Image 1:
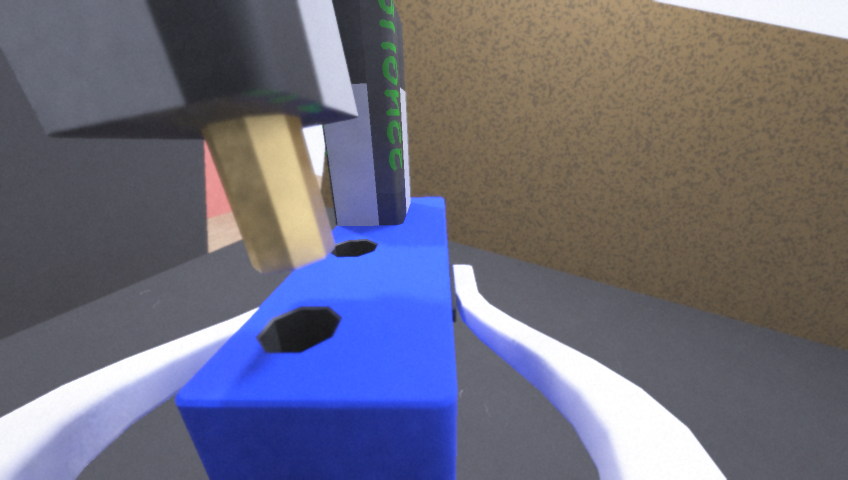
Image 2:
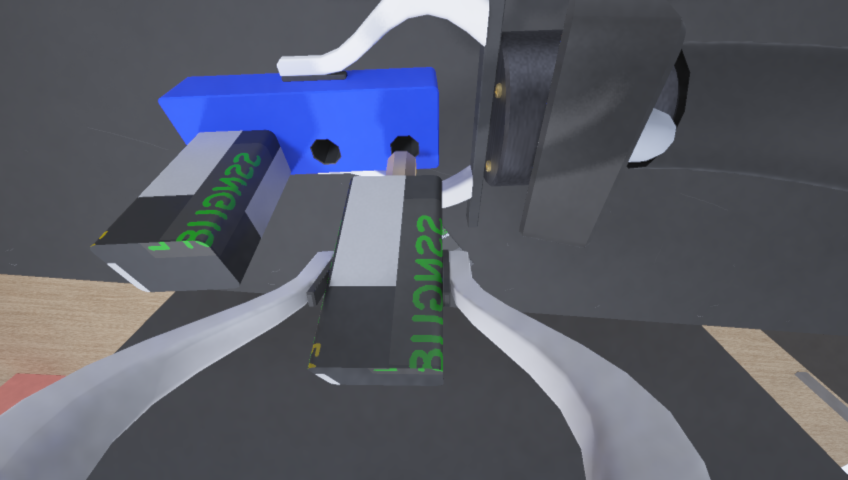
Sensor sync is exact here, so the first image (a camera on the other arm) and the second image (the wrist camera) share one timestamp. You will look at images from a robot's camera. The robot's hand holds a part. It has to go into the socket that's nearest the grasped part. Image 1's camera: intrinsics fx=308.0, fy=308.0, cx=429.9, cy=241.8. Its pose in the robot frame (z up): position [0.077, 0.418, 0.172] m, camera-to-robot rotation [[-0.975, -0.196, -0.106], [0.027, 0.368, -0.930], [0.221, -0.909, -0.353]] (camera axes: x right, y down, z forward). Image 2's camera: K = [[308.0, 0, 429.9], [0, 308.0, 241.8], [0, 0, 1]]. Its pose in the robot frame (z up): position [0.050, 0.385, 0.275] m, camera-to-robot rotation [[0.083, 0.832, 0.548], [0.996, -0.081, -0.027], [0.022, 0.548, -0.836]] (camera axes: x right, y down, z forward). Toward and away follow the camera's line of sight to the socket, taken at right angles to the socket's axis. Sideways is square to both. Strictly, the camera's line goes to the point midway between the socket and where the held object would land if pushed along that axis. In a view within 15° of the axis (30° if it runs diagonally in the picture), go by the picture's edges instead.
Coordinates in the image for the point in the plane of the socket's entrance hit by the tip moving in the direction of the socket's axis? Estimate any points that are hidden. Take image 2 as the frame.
[403, 146]
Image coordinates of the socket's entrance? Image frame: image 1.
[300, 326]
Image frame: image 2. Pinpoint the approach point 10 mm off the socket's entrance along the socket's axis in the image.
[404, 161]
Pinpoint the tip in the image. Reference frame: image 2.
[402, 161]
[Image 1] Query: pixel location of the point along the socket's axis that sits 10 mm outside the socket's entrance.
[289, 275]
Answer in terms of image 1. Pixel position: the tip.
[296, 258]
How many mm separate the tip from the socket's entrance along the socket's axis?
13 mm
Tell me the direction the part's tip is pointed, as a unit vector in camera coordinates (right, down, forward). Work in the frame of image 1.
[0.17, 0.94, 0.30]
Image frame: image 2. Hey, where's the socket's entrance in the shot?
[404, 148]
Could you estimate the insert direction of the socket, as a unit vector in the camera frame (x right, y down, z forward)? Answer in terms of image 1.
[0.02, 0.93, 0.37]
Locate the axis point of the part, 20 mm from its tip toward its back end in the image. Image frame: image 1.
[253, 126]
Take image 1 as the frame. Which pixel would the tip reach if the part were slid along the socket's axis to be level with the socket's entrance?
[310, 324]
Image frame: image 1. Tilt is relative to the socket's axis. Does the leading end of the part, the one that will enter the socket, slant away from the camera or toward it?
toward
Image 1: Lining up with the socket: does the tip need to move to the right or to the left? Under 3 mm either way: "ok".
ok
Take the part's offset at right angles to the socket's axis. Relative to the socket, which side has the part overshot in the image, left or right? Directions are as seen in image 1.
Right
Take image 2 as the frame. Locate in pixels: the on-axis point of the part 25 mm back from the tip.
[398, 207]
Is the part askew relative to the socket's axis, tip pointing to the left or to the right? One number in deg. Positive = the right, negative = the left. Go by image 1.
6
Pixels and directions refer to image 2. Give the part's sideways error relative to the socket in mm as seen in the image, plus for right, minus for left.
-1 mm
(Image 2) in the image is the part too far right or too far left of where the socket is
too far left
